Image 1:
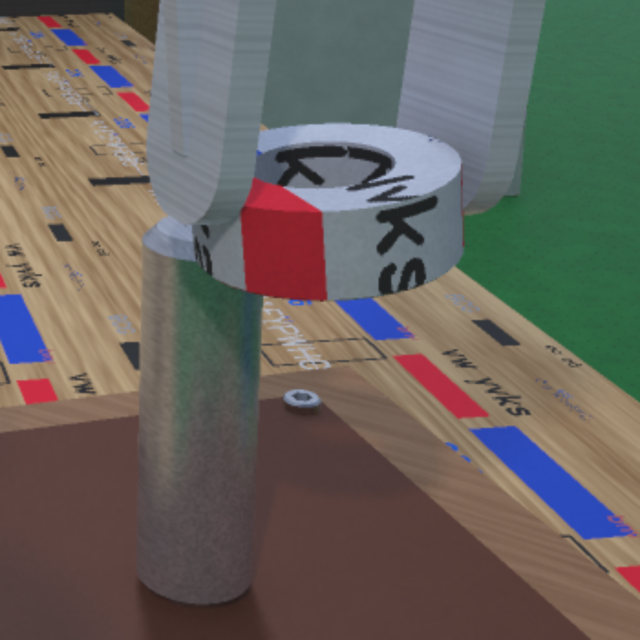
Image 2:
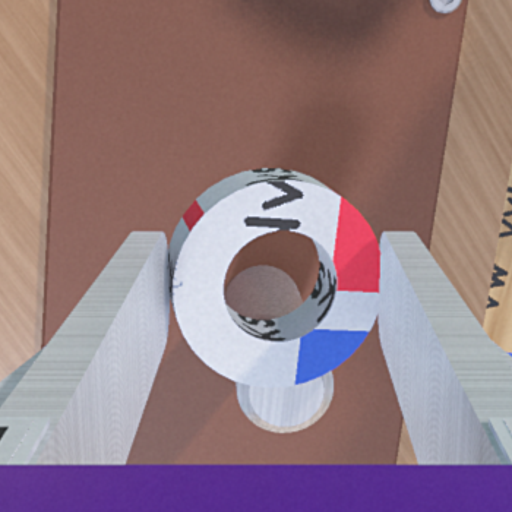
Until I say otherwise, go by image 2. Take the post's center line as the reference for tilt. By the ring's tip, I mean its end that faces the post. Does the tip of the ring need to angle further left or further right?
Further right
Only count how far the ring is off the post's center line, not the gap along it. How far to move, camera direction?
22.8 mm away from the camera.
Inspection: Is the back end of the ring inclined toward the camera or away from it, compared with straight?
The back end is inclined 2° away from the camera.
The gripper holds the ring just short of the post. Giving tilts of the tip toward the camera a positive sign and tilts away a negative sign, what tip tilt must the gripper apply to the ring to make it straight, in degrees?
-2°
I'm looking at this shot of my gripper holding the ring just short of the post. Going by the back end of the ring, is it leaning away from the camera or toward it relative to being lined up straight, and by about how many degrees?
Away from the camera, 2°
